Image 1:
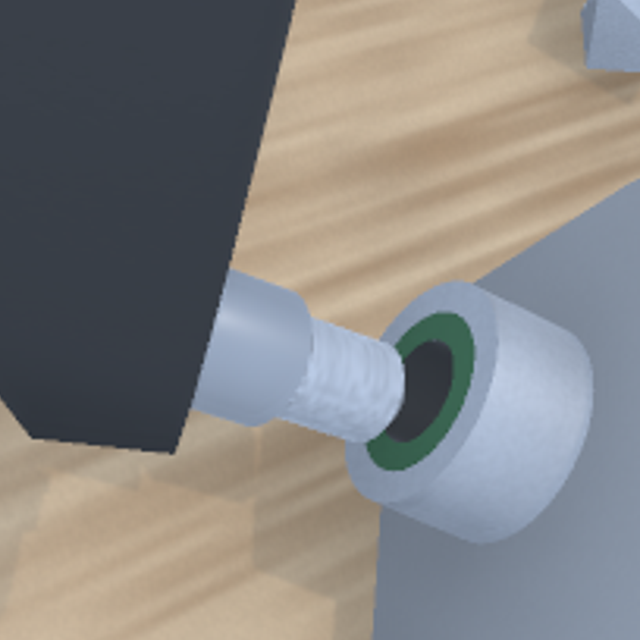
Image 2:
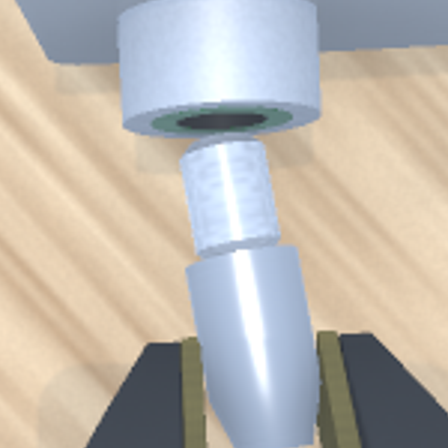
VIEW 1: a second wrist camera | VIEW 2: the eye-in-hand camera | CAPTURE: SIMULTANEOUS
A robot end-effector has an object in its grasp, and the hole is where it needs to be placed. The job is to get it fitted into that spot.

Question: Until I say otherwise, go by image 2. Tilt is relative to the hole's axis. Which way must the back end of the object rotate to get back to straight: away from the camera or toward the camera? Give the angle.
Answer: Away from the camera, 2.7°
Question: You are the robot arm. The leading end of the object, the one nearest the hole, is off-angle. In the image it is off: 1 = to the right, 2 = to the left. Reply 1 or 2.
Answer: 2
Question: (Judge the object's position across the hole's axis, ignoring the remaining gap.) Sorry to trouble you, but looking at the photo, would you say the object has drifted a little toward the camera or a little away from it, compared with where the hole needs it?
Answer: away
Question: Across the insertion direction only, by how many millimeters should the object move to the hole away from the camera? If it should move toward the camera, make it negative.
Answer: -3.7 mm
